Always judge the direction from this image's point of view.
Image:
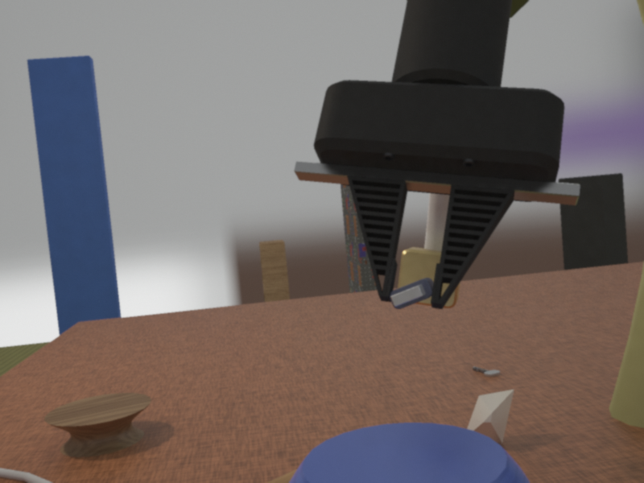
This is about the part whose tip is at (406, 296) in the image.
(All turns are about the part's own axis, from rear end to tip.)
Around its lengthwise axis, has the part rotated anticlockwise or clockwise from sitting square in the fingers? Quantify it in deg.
28.8 deg anticlockwise
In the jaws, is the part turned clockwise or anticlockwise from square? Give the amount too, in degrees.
28.8 deg anticlockwise
